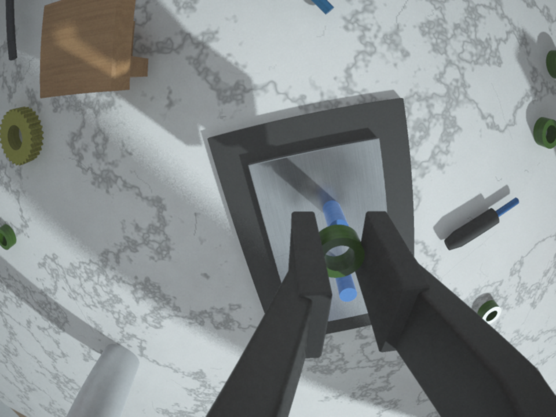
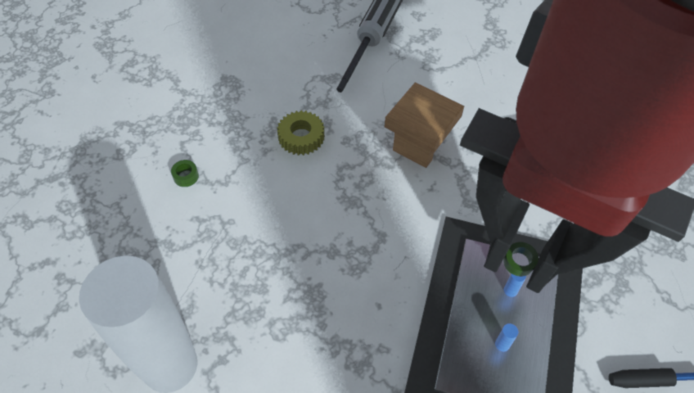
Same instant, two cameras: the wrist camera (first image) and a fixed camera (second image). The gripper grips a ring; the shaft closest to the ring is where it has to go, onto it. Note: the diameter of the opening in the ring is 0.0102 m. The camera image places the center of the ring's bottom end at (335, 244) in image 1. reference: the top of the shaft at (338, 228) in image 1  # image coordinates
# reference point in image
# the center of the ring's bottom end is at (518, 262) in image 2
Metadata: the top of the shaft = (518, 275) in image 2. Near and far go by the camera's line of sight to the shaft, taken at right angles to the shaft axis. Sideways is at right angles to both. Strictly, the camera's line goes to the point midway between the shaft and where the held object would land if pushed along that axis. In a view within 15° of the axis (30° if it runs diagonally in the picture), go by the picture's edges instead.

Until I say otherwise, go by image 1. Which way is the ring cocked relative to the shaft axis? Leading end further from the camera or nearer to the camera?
nearer
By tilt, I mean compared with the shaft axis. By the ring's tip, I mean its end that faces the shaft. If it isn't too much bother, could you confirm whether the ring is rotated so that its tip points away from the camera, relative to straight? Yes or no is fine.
No
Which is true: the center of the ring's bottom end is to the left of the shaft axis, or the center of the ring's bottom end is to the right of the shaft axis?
left
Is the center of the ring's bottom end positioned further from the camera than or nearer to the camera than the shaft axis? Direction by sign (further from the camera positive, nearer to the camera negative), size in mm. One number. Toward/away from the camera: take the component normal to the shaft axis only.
-1.2
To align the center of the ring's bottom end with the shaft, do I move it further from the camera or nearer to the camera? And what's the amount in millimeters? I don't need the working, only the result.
further, 1.2 mm
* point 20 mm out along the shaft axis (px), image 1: (348, 257)
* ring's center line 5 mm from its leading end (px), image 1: (338, 253)
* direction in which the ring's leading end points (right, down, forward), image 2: [0.02, 0.47, 0.88]
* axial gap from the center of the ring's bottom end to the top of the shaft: 11.7 mm
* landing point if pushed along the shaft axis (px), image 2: (513, 272)
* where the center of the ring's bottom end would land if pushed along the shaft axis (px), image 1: (330, 228)
